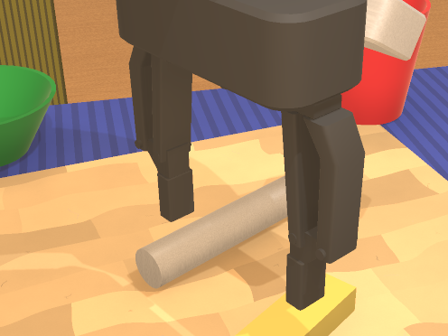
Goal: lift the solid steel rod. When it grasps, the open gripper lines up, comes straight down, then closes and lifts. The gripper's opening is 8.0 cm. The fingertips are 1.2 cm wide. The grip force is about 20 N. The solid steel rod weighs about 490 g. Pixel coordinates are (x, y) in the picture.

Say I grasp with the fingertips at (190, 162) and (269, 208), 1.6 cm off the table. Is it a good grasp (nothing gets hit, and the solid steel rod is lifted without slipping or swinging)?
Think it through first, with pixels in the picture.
Way in: a finger hits the solid steel rod at (262, 204).
Answer: No
